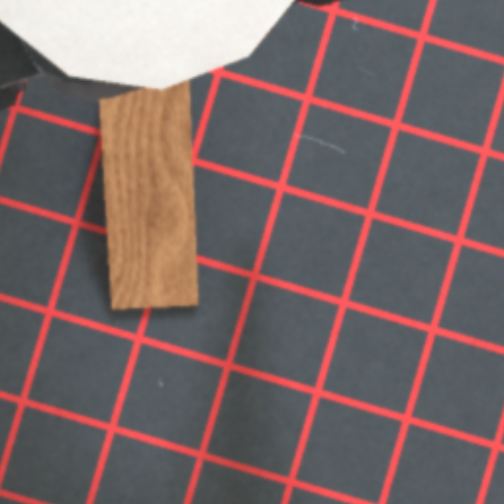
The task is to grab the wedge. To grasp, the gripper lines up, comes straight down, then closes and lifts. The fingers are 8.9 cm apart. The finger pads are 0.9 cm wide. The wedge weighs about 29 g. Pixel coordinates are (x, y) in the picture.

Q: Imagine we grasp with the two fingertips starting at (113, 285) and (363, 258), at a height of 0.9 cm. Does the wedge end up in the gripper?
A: No.
